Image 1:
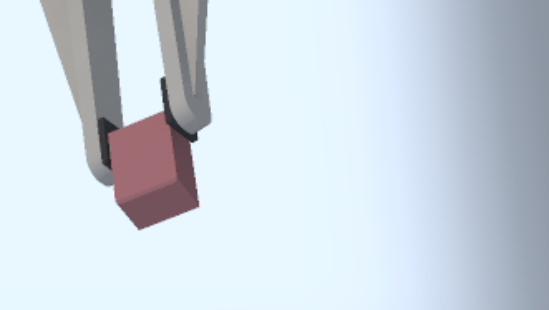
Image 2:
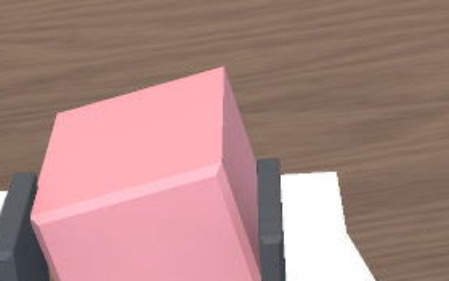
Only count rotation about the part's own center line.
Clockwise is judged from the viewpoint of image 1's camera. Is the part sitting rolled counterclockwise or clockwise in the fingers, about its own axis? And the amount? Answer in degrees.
13.5 degrees clockwise

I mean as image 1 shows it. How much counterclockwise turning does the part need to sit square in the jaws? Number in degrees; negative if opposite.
13.5

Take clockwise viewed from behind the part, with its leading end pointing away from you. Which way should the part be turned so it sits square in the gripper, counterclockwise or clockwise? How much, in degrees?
13.5 degrees clockwise

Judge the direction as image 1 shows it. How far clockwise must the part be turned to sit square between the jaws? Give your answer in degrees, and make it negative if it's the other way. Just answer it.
-13.5
